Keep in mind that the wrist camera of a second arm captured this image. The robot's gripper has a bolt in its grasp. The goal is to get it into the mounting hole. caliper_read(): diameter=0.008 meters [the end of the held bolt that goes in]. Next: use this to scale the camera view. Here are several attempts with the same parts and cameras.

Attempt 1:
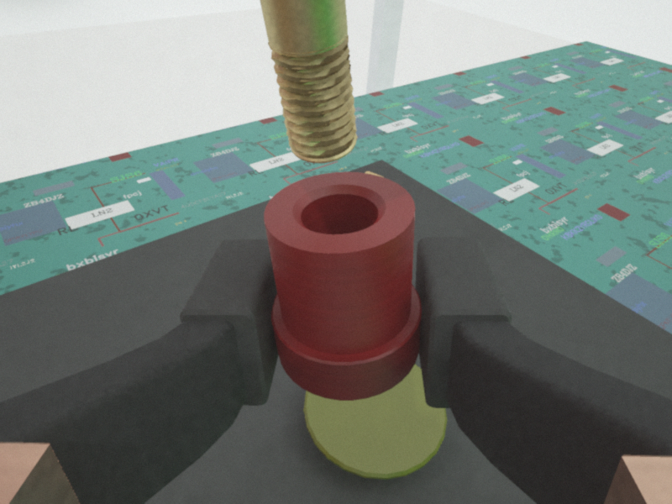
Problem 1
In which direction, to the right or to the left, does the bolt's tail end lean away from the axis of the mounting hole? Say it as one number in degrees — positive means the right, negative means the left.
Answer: -3
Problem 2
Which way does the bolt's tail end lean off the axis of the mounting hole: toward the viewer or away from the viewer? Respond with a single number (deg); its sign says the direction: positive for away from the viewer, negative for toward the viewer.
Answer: -12

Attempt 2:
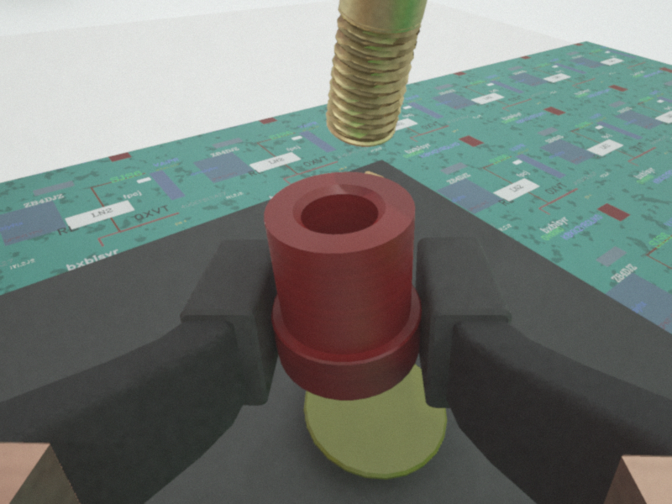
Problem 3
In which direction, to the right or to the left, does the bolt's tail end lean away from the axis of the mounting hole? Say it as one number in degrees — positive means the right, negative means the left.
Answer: 10
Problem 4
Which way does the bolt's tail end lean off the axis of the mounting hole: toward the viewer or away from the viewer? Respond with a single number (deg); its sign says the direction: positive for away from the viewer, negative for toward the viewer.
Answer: -14

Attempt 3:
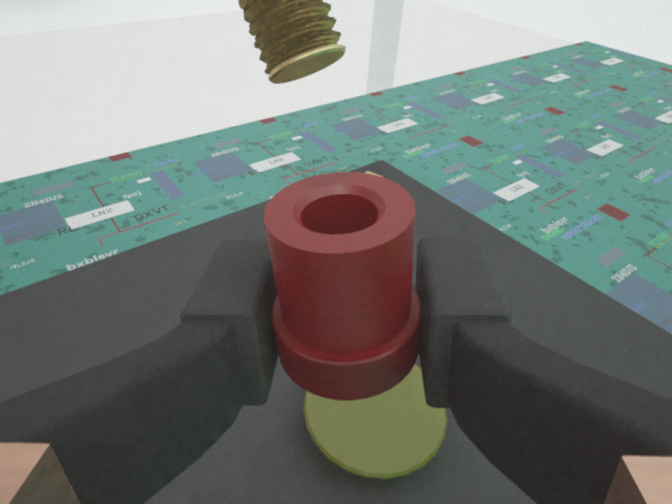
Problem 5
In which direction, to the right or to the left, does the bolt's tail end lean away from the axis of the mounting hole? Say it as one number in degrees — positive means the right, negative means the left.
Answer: -17
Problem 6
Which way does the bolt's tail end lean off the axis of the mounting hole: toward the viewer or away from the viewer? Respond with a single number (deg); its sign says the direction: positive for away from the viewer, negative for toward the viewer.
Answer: 27

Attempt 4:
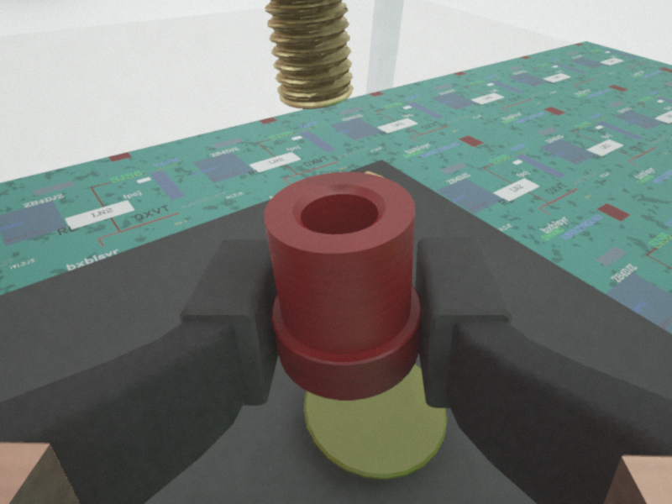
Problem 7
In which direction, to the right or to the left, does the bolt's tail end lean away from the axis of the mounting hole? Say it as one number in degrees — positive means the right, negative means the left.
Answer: -1
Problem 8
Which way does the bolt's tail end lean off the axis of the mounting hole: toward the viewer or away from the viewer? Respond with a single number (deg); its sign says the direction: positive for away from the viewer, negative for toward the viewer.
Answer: -1

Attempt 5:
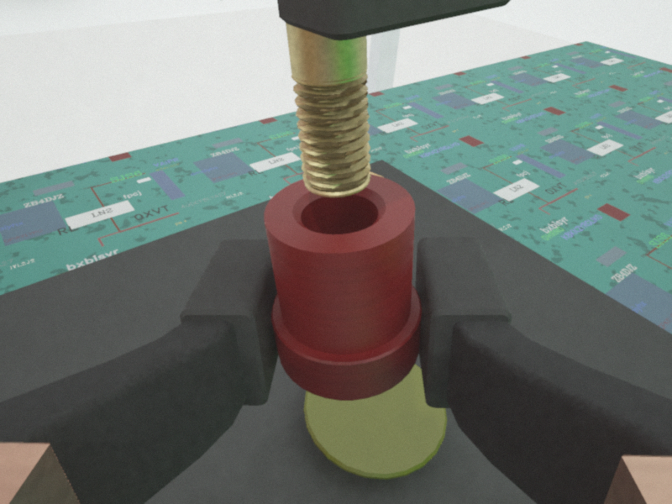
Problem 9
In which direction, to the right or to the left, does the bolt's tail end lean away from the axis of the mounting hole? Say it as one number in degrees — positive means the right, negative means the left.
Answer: 0
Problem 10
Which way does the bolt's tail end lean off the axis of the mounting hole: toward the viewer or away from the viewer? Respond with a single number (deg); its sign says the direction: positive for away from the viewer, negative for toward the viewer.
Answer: 0

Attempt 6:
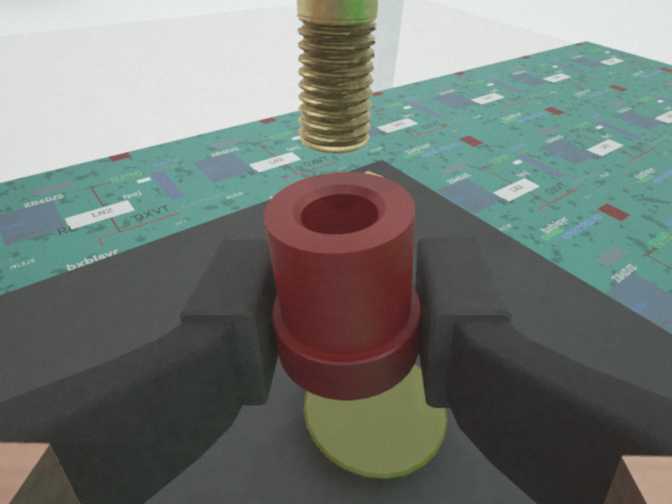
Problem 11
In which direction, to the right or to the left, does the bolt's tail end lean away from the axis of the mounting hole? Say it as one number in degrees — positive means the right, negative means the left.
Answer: 5
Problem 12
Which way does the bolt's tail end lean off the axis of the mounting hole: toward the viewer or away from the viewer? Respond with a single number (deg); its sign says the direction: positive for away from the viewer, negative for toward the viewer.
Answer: 2

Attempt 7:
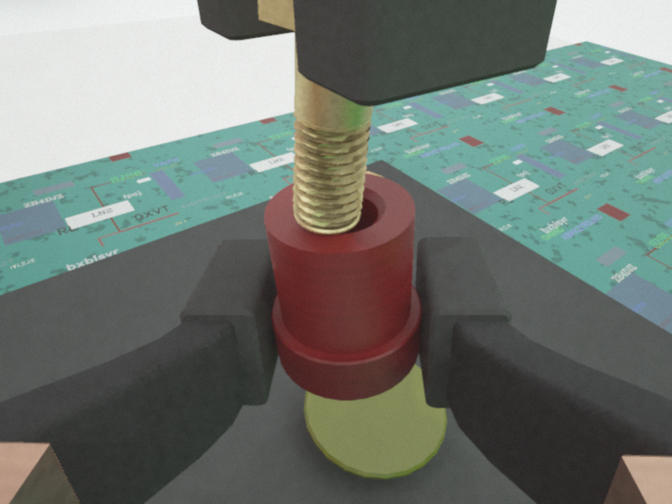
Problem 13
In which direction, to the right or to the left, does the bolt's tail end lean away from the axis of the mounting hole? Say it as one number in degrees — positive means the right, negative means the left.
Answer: 7
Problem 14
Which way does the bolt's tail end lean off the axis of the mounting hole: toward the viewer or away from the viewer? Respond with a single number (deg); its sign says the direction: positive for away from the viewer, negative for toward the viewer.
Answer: -4

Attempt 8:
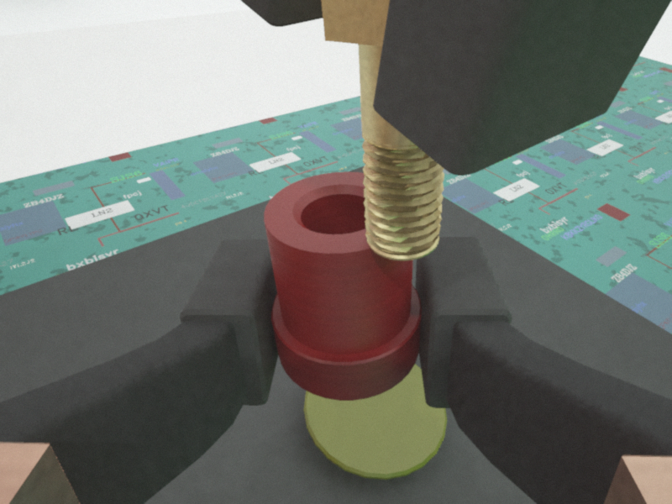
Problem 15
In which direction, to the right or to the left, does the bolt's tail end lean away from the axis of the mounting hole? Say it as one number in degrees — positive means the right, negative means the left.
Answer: -1
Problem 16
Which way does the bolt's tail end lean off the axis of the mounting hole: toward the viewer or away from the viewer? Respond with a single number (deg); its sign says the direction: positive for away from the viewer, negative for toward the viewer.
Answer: -1
